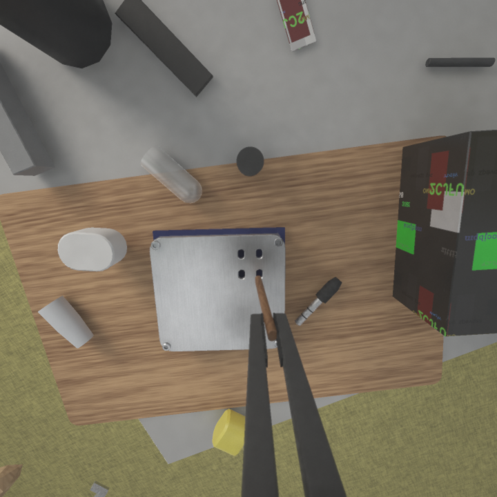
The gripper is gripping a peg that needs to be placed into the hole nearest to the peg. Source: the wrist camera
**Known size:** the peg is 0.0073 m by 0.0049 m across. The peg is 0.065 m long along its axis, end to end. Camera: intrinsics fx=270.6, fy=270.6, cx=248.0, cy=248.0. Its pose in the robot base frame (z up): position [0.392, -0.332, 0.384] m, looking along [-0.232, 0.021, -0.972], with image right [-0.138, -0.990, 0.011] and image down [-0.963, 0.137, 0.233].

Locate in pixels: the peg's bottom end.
[258, 279]

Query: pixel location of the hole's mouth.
[259, 274]

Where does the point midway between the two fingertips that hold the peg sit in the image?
[268, 316]

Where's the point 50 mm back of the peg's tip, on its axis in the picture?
[268, 319]

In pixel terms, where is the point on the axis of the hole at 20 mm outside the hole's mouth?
[260, 283]

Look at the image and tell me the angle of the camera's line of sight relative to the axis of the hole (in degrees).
19°

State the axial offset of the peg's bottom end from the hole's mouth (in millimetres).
5 mm

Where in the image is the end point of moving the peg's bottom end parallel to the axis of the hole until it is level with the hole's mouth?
[257, 277]

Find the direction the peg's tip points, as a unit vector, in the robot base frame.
[0.13, 0.06, -0.99]

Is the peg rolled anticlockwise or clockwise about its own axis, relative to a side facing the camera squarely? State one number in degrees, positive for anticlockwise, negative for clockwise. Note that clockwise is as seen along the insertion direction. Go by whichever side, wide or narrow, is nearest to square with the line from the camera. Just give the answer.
-13

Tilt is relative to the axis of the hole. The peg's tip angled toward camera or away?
toward

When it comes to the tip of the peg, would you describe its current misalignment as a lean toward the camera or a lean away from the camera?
Toward

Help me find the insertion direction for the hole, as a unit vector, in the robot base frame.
[0.00, 0.00, -1.00]

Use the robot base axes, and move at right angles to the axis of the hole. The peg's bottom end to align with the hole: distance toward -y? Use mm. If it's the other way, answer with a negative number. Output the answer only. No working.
2

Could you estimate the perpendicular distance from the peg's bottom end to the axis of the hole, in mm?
3 mm
